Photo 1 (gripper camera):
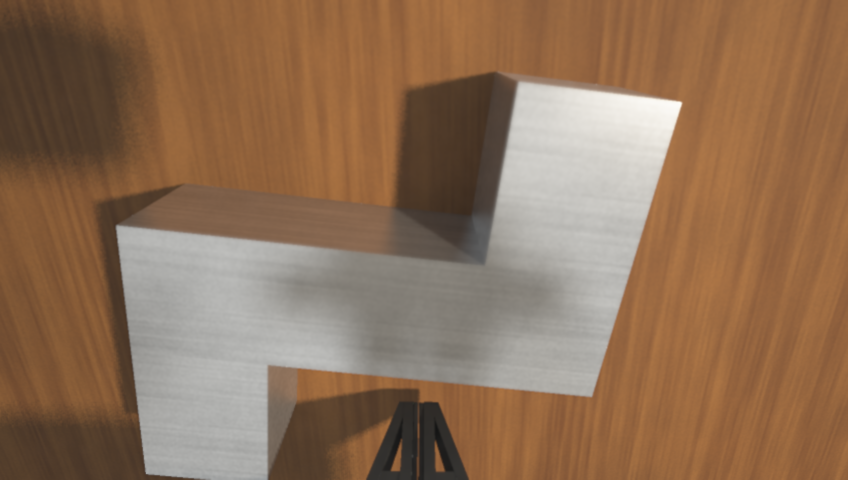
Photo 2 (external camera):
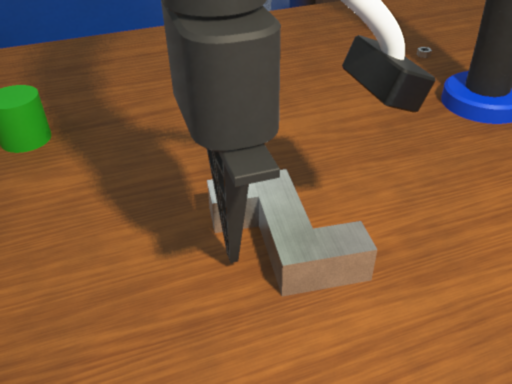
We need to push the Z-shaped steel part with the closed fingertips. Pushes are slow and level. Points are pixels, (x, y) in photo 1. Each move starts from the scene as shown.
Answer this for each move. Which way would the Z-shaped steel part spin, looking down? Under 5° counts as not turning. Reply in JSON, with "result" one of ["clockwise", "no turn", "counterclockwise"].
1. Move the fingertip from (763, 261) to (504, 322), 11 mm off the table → {"result": "clockwise"}
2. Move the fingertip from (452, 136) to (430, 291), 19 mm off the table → {"result": "clockwise"}
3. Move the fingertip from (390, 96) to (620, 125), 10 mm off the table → {"result": "clockwise"}
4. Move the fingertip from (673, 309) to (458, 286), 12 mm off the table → {"result": "no turn"}
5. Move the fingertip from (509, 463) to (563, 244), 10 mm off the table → {"result": "counterclockwise"}
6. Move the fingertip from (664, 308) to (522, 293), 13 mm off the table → {"result": "no turn"}
